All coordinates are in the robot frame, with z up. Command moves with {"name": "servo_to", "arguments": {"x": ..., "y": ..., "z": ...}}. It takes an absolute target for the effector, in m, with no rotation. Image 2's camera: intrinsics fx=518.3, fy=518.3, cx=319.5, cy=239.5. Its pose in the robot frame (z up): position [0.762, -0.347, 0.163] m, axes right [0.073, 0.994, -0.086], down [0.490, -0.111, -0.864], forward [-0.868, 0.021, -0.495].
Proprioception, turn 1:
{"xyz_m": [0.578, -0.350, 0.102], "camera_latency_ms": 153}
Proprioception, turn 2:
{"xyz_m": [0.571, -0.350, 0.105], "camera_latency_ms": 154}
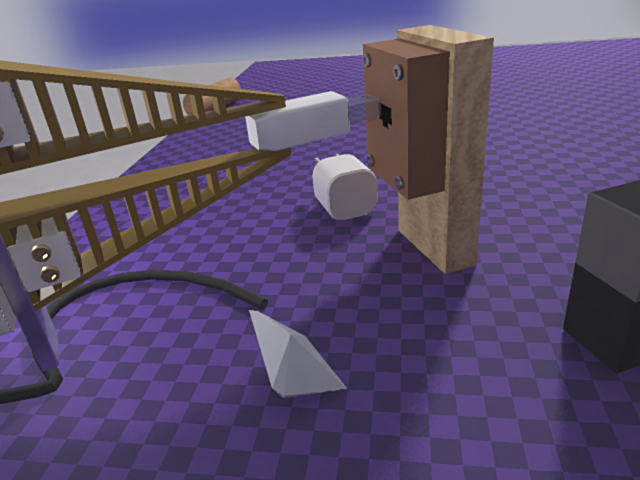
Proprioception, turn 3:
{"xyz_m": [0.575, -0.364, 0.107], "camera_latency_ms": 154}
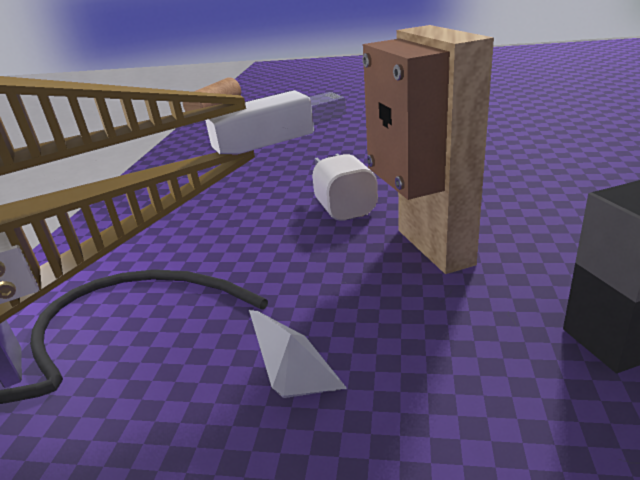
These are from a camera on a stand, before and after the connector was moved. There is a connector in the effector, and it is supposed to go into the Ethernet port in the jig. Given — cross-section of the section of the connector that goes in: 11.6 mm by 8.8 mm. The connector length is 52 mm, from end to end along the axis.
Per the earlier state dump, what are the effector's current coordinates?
[0.575, -0.364, 0.107]

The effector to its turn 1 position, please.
{"name": "servo_to", "arguments": {"x": 0.578, "y": -0.350, "z": 0.102}}
